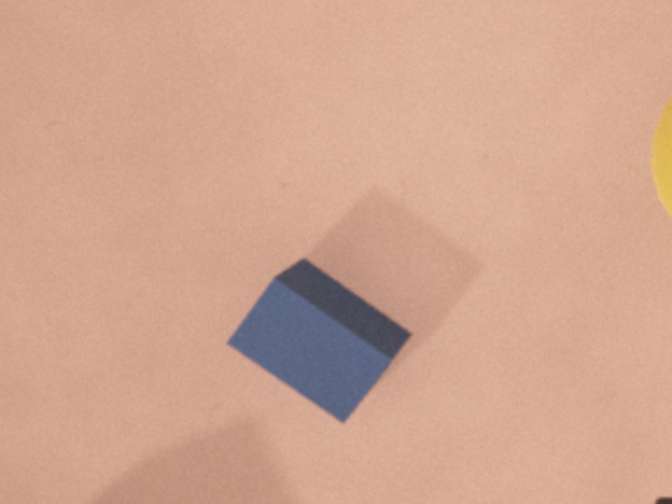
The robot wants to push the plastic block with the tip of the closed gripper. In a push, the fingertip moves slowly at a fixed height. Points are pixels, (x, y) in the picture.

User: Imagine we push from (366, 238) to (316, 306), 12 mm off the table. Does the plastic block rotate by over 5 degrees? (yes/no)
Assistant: yes

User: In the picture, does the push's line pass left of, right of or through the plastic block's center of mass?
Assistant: Left of it

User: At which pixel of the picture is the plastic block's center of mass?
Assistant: (323, 338)

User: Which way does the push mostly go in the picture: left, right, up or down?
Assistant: down
